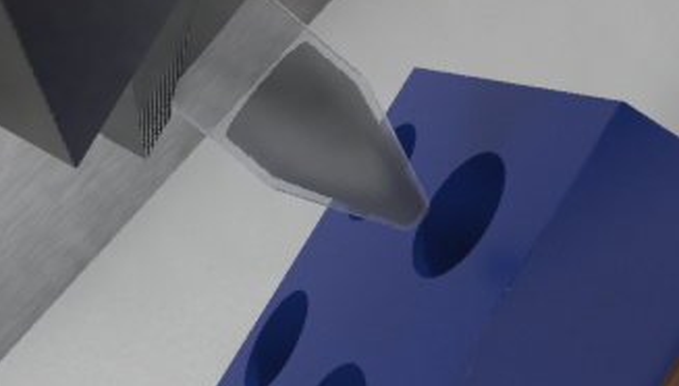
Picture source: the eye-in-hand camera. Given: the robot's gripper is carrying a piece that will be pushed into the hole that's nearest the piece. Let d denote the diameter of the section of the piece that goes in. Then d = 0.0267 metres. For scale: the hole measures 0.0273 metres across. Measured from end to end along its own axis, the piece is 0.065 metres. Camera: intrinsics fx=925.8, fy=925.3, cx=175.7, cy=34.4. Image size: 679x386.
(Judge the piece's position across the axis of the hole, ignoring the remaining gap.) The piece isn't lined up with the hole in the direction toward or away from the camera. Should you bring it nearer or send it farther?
Farther

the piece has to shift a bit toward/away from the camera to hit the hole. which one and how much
away, 6 mm

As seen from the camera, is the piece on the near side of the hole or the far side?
near

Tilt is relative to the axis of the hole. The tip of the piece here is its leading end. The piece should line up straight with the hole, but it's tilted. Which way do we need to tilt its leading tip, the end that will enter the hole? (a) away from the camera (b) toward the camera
a

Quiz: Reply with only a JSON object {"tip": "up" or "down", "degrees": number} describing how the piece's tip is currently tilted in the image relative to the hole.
{"tip": "down", "degrees": 8}

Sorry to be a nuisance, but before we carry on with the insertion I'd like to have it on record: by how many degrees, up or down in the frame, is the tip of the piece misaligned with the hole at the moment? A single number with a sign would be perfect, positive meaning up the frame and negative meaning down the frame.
-8°

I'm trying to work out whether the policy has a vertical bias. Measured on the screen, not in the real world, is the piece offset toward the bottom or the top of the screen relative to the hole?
Bottom
